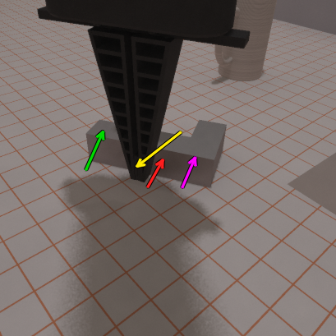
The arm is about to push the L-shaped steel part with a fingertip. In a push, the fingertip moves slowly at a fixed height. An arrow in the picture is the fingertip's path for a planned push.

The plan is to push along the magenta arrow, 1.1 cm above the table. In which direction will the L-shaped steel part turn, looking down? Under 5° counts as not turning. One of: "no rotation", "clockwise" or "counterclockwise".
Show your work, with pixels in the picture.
The push goes from (182, 187) to (195, 157).
In the picture, it goes mostly up.
The center of mass is at (165, 150). Projected to the push's height, it's at (164, 154).
The push's line passes right of the center of mass.
Pushing up, right of the center of mass, turns it counterclockwise.
Answer: counterclockwise
